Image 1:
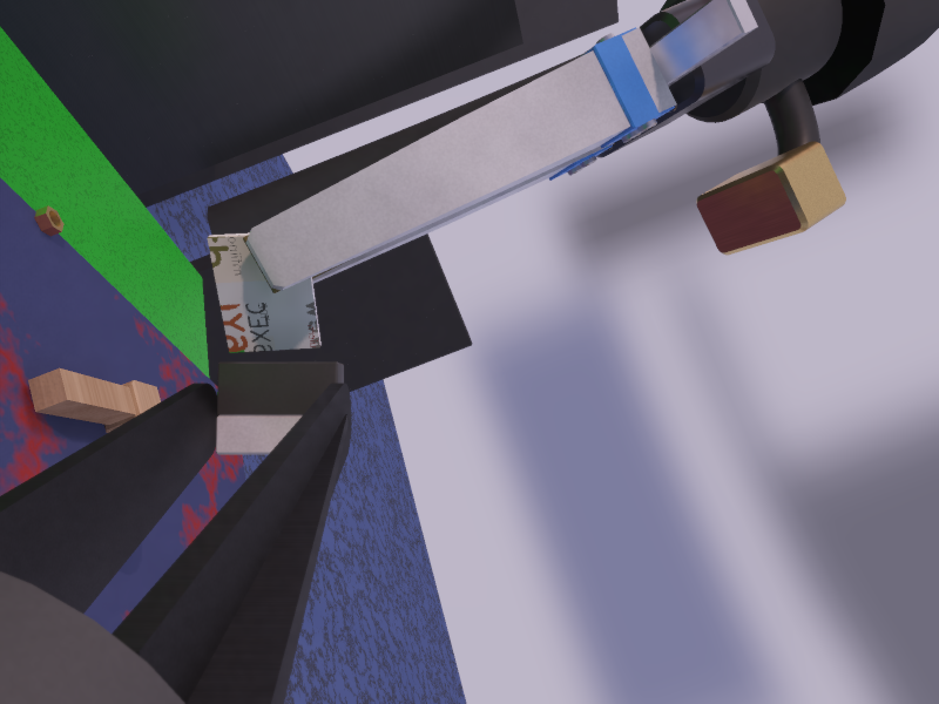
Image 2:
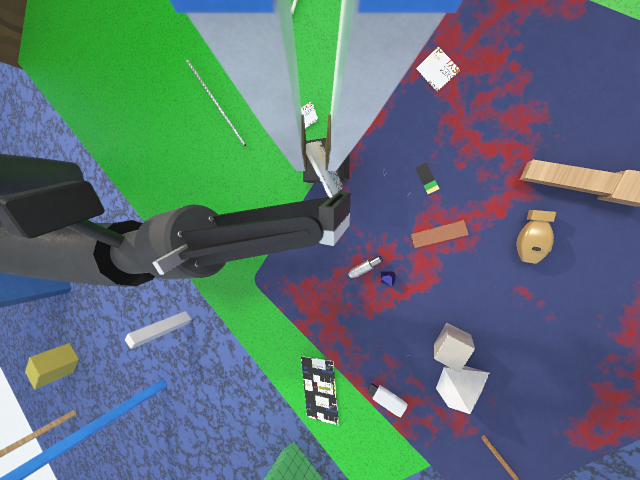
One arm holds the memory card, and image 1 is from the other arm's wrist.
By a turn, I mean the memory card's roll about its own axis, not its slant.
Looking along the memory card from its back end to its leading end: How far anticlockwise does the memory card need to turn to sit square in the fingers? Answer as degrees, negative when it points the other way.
24
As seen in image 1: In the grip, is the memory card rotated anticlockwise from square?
no
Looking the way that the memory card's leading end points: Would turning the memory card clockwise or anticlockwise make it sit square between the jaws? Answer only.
anticlockwise
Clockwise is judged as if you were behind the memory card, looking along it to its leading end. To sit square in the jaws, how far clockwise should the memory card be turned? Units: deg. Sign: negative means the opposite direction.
-24
